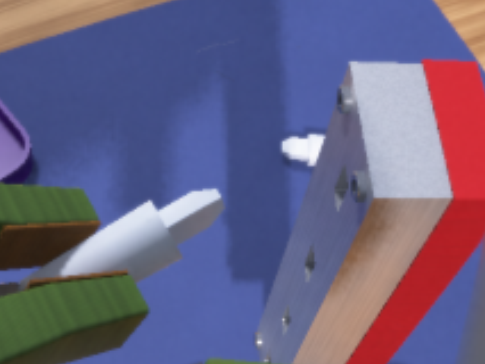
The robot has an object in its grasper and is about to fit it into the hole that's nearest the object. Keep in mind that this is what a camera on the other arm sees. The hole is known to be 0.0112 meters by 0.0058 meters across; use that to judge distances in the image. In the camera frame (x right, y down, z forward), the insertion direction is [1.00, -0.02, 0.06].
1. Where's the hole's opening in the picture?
x=341, y=188
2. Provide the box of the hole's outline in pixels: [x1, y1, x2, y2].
[333, 162, 348, 213]
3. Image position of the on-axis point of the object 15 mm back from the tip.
x=159, y=233
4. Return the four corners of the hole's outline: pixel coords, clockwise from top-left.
x=344, y=162, x=348, y=186, x=337, y=213, x=333, y=189
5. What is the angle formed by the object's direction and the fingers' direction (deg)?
47
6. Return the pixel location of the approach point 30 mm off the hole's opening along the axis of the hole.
x=198, y=189
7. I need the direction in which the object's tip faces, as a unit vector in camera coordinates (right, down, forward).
[0.87, -0.50, 0.02]
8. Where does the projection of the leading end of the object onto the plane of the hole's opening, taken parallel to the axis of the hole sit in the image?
x=333, y=197
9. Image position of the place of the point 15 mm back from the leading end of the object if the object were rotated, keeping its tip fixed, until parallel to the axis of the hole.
x=150, y=199
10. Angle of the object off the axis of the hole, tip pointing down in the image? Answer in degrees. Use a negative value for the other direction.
-29
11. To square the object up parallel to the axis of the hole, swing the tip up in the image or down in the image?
Down
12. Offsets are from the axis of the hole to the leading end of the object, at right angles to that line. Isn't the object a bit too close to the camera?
No
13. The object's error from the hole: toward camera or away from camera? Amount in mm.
Away from camera, 6.9 mm.
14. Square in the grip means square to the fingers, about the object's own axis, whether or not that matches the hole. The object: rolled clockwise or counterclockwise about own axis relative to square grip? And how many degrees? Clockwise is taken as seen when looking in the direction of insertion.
0°
